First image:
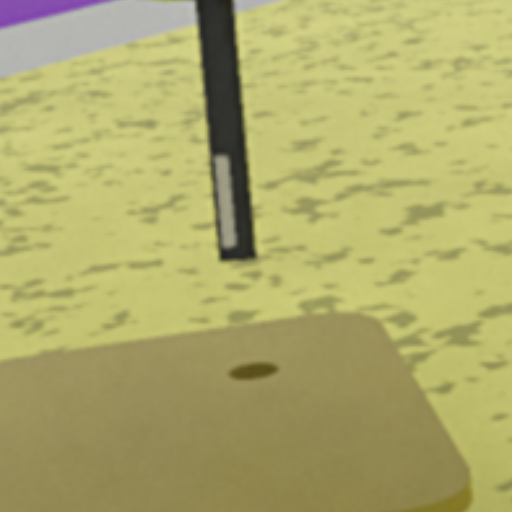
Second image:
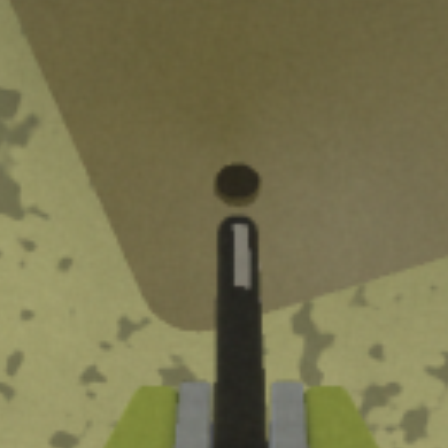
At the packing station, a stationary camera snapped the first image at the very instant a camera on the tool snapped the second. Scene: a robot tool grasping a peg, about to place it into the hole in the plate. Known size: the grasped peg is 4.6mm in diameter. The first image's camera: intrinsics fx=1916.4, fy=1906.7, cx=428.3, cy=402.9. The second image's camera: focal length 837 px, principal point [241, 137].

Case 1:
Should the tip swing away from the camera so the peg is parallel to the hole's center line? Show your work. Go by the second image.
If it were straight, the peg would be seen about 26° from end-on
It's seen about 36° from end-on
Its tail end leans 36 - 26 = 10° away from the camera, so its tip points toward the camera
=> Yes
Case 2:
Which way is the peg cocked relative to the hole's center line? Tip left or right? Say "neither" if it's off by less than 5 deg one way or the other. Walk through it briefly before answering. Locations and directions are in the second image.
Tip at [237, 231]
20 mm back along its center line: [239, 358]
If it were straight, that would be at [237, 326]
The difference has a component of 2.6 px right
At about 10.81 px/mm, that's 2.6 / 10.81 = 0.2 mm
Its tail end leans asin(0.2 / 20) = 1° that way, so its tip points left
=> neither
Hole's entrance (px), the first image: [253, 370]
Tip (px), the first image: [238, 259]
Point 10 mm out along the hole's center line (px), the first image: [243, 292]
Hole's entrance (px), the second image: [237, 185]
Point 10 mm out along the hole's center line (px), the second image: [237, 217]
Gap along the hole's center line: 14.1 mm
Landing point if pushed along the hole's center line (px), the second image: [237, 184]
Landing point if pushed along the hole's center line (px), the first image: [252, 371]
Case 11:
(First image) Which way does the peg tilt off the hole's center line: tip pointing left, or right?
Left
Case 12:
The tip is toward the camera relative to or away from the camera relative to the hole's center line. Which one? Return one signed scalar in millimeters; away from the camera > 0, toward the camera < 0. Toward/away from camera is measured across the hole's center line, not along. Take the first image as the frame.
-0.2
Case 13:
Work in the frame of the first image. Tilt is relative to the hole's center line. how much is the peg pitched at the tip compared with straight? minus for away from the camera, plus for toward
+10°
